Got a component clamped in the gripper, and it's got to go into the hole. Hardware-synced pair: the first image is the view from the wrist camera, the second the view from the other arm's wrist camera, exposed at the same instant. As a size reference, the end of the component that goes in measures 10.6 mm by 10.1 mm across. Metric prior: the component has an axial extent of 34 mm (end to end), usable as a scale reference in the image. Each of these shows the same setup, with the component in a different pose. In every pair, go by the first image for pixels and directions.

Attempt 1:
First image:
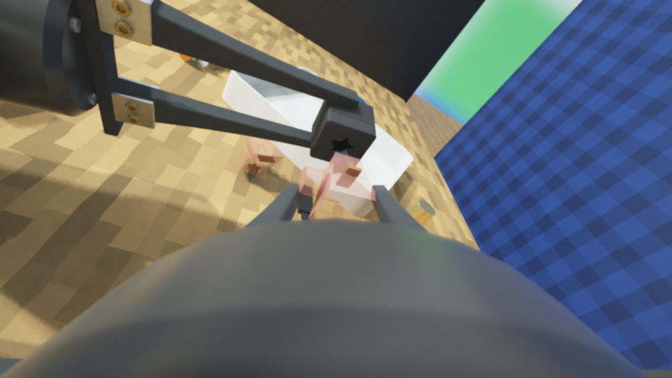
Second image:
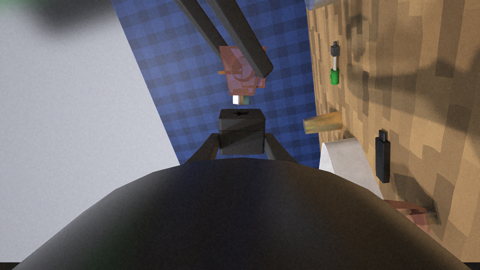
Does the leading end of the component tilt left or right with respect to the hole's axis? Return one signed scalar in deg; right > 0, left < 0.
0
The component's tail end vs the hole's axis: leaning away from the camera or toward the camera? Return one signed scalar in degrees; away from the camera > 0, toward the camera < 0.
0
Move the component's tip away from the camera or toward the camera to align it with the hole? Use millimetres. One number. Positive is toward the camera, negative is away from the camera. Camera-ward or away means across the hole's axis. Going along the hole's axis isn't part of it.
0.1
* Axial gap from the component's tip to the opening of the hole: 6.1 mm

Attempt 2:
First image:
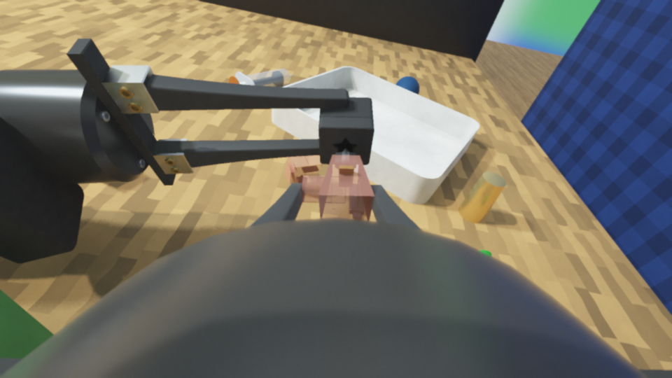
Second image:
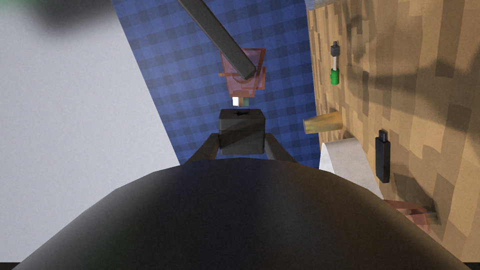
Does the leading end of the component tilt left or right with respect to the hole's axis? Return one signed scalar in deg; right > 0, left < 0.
0
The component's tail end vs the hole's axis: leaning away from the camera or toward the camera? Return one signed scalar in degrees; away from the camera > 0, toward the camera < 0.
0
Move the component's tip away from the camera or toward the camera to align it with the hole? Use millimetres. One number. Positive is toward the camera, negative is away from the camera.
0.0
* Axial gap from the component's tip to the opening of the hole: 5.0 mm

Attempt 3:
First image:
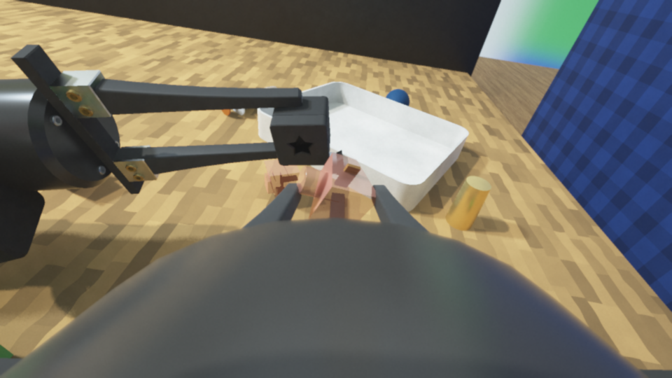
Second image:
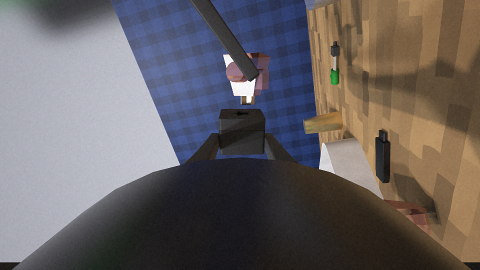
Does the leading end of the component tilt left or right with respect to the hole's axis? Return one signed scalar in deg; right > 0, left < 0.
-6
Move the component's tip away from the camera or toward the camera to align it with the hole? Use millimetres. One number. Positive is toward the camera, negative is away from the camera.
2.3
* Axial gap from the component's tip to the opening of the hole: 2.2 mm
